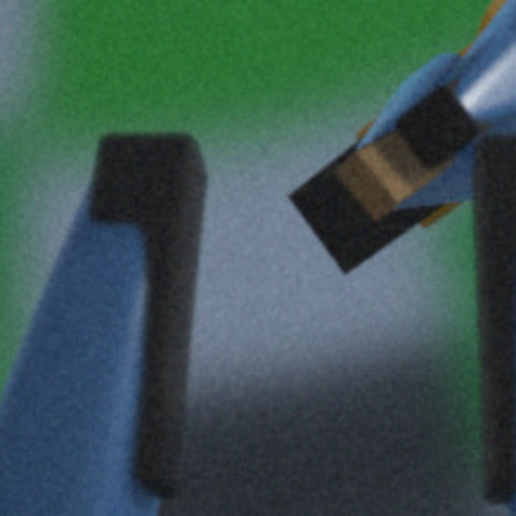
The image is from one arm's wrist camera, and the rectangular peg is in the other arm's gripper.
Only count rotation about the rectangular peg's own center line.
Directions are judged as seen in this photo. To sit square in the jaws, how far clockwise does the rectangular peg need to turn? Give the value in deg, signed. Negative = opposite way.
+4
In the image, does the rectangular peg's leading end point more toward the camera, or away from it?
Toward
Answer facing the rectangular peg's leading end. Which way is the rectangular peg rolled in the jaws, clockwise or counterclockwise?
Counterclockwise
